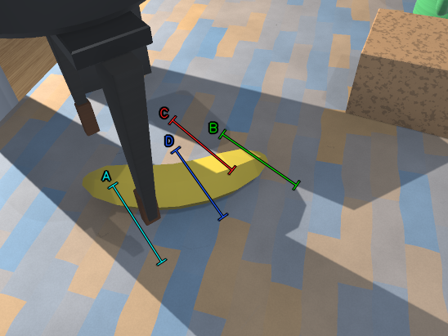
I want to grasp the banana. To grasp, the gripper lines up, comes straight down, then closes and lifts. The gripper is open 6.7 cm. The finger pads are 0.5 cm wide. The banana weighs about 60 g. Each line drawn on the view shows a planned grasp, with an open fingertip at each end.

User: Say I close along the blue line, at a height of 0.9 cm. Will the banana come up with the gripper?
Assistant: Yes.
